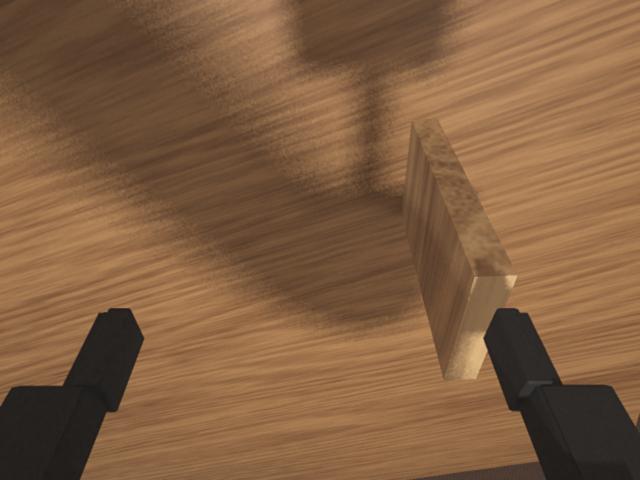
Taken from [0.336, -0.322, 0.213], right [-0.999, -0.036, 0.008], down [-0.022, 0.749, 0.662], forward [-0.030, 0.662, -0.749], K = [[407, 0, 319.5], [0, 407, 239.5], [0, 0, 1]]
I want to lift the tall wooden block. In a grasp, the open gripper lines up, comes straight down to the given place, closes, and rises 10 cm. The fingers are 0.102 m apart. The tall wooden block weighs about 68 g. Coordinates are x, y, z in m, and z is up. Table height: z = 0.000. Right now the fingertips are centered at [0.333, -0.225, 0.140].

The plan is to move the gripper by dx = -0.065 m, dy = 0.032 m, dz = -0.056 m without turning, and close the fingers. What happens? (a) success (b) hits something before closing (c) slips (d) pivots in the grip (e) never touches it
a

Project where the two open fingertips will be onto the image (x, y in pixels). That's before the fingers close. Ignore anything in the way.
[343, 268] and [568, 268]
